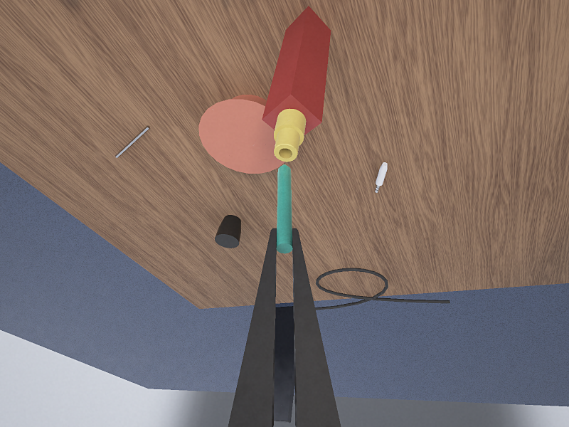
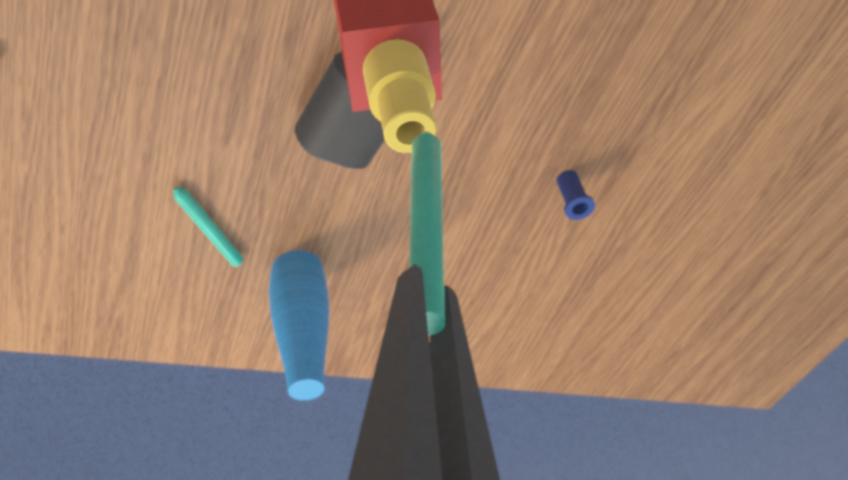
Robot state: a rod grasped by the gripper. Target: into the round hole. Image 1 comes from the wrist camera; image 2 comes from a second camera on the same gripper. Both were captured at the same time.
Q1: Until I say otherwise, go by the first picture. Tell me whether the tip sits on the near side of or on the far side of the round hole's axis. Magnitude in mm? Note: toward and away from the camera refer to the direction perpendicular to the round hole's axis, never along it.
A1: 4.2 mm to the far side
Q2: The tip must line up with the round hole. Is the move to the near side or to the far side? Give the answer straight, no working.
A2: near side
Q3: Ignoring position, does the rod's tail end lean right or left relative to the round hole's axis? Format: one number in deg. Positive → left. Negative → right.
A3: -6.3
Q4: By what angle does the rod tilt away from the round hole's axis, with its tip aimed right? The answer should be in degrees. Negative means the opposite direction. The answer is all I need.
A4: -6.3
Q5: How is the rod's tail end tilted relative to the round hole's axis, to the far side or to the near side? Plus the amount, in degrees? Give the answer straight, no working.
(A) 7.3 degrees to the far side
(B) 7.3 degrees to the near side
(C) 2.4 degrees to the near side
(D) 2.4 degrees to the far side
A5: B
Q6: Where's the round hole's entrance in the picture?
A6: [285, 153]
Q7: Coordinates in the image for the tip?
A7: [284, 165]
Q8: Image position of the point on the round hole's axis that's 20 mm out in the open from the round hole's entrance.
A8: [280, 181]
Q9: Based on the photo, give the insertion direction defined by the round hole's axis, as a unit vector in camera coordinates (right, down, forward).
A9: [0.13, -0.78, 0.61]
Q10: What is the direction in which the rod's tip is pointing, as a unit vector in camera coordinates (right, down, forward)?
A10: [0.00, -0.71, 0.70]
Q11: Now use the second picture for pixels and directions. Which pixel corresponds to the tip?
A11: [426, 134]
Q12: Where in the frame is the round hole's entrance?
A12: [410, 133]
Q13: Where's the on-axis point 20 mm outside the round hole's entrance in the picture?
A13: [424, 189]
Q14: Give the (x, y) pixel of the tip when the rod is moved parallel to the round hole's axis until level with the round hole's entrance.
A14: [423, 121]
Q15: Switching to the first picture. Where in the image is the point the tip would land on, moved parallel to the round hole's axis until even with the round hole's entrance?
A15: [285, 159]
